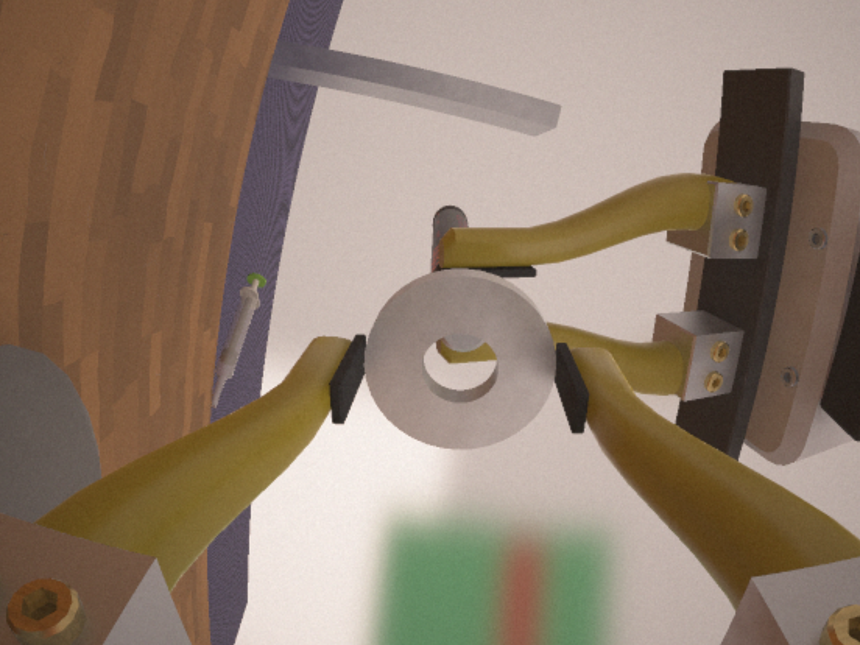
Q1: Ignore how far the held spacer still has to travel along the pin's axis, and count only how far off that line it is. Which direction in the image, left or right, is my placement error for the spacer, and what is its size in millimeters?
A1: Left, 1.2 mm
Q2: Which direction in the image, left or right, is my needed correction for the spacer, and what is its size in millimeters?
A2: Right, 1.2 mm
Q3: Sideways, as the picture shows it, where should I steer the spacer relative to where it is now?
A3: Further right
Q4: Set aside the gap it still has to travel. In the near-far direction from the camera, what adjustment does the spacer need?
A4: Move it nearer the camera.
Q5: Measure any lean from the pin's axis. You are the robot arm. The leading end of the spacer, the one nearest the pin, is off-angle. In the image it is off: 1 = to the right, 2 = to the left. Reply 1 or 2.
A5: 1
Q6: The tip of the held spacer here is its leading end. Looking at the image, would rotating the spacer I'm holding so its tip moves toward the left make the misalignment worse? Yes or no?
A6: No
